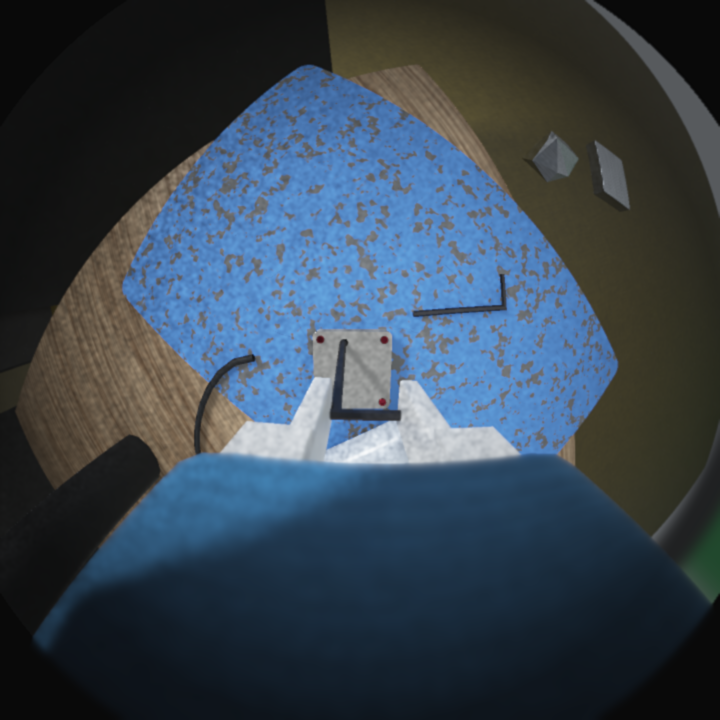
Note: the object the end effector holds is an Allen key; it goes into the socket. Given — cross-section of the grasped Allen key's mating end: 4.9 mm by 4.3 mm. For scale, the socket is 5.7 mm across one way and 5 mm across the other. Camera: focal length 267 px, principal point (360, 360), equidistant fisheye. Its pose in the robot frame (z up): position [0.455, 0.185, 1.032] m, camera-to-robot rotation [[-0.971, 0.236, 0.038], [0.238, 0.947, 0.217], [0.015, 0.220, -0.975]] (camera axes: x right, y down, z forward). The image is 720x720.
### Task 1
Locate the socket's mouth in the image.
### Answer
(344, 342)
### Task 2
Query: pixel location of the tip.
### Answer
(343, 342)
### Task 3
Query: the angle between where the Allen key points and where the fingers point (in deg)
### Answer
14 degrees
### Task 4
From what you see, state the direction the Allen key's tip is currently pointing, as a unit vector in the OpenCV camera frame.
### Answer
[-0.02, -0.44, 0.90]
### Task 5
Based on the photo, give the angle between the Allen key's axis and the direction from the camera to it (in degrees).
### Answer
23 degrees
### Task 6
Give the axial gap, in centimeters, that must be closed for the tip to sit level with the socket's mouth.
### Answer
Hard to tell from nearly end-on: probably 0.00 to 0.70 cm. A side view would help.
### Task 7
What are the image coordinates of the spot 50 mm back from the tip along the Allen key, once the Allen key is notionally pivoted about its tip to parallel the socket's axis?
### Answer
(338, 357)
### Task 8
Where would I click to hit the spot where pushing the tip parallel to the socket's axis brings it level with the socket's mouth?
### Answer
(343, 342)
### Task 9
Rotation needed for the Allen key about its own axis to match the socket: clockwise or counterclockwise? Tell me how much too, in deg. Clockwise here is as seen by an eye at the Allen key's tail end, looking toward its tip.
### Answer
Unclear from this view: probably between 6 degrees clockwise and 28 degrees counterclockwise. I'd look again from closer, or from another side.
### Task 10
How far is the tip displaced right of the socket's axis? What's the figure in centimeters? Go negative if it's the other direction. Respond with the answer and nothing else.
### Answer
-0.11
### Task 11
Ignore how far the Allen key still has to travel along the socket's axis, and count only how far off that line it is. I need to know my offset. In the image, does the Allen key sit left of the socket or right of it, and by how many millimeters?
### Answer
Left of it, 1.1 mm
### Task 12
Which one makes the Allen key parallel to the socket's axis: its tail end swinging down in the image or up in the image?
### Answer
Up
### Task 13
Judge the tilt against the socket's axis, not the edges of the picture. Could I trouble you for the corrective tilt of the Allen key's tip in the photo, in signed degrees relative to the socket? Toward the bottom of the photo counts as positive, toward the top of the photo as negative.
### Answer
+14°
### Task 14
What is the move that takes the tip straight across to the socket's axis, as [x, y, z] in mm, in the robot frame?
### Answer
[-1.0, 0.6, 0.0]
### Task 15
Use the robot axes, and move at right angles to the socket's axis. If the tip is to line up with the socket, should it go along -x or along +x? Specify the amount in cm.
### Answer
-x, 0.10 cm
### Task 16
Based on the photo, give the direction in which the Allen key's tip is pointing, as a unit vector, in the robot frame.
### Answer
[-0.05, -0.23, -0.97]
